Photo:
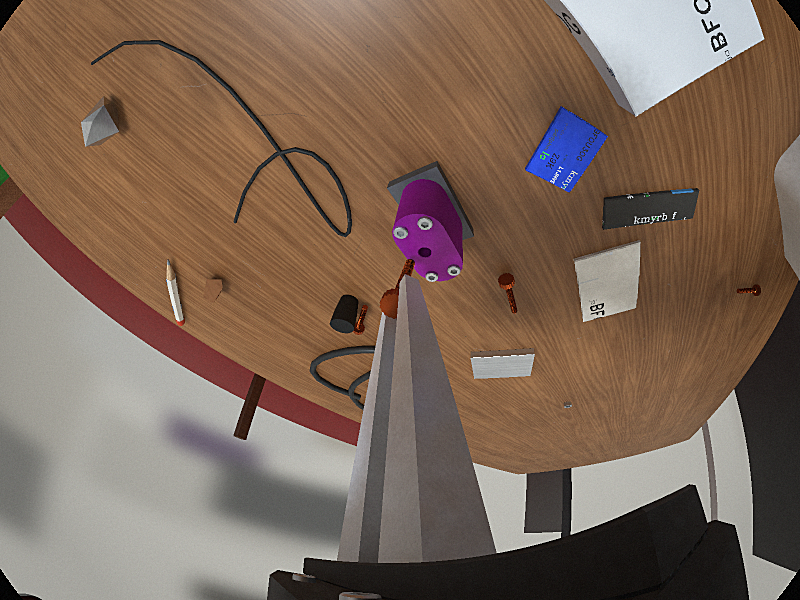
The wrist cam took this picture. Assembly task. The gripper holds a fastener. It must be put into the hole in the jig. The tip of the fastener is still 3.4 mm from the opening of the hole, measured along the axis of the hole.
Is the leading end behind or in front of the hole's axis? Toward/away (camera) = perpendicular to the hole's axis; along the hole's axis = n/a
behind

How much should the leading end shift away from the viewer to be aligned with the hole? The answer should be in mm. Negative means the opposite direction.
-4

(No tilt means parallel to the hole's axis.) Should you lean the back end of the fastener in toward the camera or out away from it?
away

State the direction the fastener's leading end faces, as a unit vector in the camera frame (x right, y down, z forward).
[0.19, -0.54, 0.82]

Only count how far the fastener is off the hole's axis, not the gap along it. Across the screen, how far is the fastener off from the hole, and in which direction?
5 mm to the left

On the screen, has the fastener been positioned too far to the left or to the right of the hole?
It has been positioned too far to the left.

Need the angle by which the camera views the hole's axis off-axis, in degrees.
43

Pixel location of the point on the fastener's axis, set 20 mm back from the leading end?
[401, 287]

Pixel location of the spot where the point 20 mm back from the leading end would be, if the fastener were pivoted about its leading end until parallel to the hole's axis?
[404, 301]

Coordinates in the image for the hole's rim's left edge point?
[418, 251]

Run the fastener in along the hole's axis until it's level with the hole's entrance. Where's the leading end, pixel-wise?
[411, 257]

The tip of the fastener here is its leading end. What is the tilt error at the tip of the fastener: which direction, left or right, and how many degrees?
Right, 5°

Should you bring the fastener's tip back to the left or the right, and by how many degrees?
The left, 5°

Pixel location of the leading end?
[410, 262]

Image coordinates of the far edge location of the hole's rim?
[424, 257]
